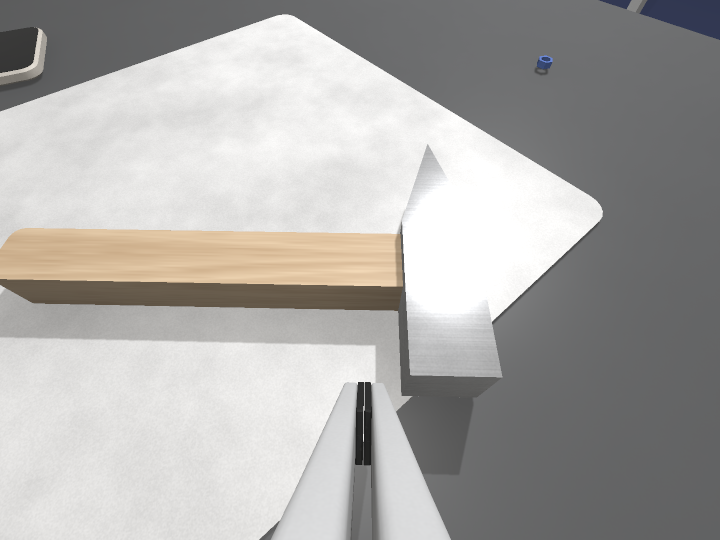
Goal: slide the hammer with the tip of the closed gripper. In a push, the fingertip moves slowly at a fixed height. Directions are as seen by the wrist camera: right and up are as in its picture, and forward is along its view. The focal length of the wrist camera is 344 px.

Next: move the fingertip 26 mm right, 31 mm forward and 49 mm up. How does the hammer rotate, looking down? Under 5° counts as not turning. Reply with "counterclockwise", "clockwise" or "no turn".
no turn

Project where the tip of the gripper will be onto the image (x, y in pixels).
(422, 264)

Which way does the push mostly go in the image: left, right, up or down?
up

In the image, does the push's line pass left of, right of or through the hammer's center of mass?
Through it
